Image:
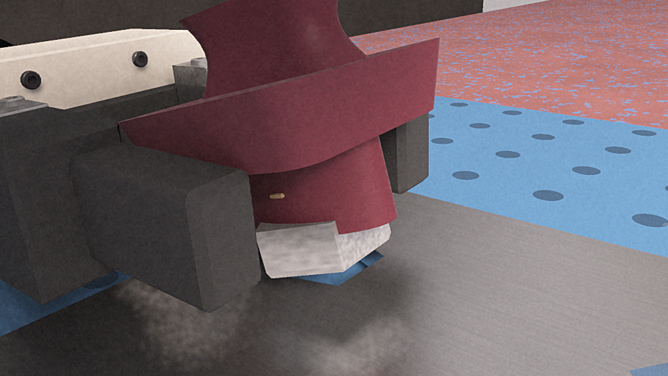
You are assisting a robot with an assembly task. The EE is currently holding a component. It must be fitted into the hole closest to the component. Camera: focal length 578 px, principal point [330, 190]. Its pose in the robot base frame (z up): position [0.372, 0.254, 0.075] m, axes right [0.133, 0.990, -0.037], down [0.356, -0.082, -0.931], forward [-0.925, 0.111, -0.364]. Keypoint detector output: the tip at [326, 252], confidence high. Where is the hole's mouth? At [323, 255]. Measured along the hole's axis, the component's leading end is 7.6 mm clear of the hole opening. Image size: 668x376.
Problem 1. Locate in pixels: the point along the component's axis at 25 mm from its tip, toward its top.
[297, 145]

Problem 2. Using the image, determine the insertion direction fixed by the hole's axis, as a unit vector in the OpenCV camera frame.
[0.04, 0.93, 0.36]

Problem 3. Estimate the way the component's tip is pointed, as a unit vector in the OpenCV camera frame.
[0.25, 0.94, 0.22]

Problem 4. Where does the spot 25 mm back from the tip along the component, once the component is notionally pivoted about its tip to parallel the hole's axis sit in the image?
[322, 145]

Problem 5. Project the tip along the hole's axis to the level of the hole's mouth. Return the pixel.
[328, 282]

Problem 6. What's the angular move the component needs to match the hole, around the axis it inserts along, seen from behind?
2 degrees clockwise

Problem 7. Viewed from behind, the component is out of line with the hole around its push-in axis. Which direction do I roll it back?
Clockwise

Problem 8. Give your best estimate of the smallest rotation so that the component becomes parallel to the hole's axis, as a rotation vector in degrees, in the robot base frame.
[-11, 10, 0]

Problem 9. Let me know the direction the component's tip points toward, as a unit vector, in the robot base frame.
[0.16, 0.19, -0.97]

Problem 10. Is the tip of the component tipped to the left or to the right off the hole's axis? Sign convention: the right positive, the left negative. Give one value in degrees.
+12

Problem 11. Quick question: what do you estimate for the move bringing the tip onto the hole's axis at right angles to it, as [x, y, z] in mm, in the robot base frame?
[-13.2, 0.6, 0.0]

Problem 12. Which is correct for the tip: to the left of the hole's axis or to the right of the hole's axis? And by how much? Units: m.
right, 0.0007 m

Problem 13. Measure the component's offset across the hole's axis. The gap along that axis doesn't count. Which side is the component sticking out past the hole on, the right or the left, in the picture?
right

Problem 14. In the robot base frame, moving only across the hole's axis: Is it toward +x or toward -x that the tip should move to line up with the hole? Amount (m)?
-x, 0.0132 m

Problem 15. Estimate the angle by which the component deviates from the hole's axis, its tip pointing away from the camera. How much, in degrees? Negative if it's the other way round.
-8

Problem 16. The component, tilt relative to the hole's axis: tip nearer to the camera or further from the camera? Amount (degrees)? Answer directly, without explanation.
nearer, 8°

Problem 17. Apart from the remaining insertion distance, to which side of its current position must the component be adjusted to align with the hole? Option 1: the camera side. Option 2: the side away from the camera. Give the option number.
2

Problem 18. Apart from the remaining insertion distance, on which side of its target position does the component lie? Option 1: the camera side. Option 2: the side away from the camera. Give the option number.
1
